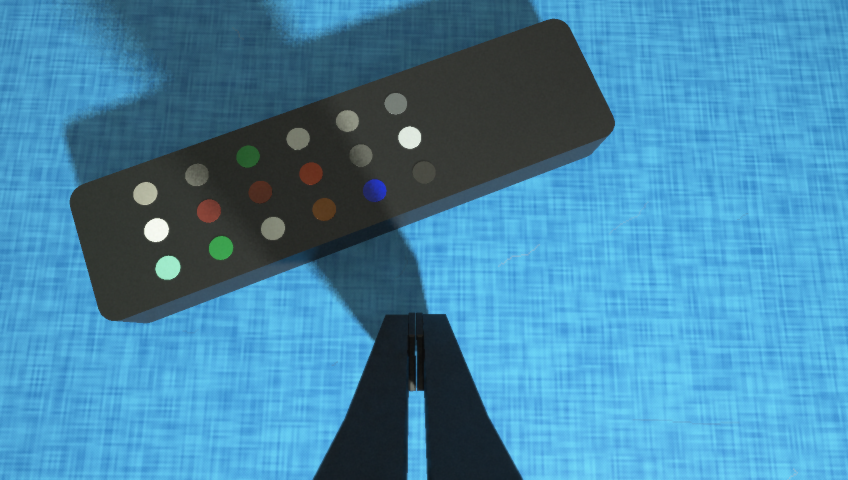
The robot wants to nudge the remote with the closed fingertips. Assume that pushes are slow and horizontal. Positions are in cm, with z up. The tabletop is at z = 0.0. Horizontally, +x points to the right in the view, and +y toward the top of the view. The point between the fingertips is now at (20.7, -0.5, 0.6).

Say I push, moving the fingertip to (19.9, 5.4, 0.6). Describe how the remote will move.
It slides, and turns counterclockwise by about 20° (seen from above).

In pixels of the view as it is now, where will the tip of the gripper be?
(389, 154)

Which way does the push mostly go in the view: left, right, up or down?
up

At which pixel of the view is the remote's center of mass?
(351, 169)

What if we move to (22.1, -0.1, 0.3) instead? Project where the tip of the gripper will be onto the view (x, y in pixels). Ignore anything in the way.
(458, 327)

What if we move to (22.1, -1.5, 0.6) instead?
(459, 370)

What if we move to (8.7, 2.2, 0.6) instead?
(31, 250)

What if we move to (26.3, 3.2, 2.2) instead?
(604, 209)

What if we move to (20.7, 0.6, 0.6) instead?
(416, 301)
